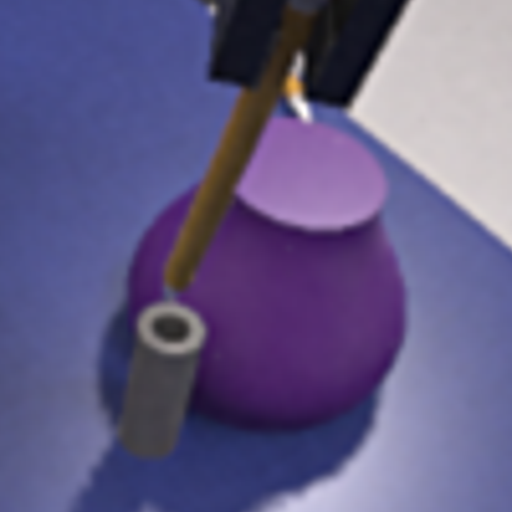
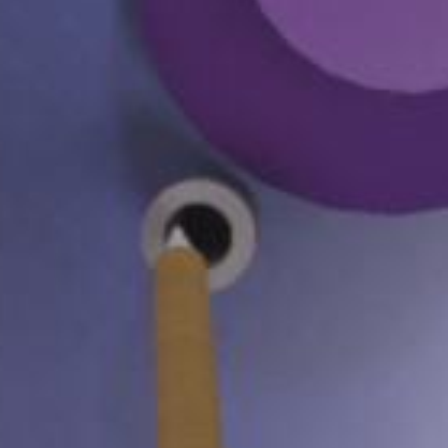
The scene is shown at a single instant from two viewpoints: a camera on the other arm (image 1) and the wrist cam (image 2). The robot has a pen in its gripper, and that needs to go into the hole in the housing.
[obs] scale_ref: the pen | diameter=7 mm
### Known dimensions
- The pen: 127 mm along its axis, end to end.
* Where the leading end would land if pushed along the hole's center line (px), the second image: (180, 226)
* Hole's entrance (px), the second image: (197, 236)
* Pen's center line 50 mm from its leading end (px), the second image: (186, 401)
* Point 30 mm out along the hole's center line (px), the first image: (190, 237)
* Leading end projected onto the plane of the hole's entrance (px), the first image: (161, 322)
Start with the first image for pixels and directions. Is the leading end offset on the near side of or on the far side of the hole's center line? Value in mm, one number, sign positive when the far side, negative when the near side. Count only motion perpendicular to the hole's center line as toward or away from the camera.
1.2
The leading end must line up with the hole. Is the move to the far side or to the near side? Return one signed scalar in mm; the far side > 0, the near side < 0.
-1.2
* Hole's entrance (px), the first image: (171, 328)
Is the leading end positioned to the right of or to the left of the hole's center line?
Left
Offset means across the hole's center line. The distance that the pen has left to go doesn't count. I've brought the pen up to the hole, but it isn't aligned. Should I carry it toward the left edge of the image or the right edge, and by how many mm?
The right edge, 2.5 mm
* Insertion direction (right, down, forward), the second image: [0.08, 0.06, 1.00]
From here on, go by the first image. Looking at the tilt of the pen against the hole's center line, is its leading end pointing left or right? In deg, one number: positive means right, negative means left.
-6.1
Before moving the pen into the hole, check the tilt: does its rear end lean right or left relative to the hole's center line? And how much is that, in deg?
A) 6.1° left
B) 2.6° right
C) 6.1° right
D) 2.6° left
C
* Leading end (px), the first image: (165, 302)
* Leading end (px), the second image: (177, 230)
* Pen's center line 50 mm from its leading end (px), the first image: (213, 199)
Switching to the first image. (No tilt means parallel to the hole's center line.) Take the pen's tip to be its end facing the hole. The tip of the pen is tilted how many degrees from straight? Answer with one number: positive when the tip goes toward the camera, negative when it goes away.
-18.2°
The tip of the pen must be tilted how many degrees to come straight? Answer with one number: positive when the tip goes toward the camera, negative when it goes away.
+18.2°
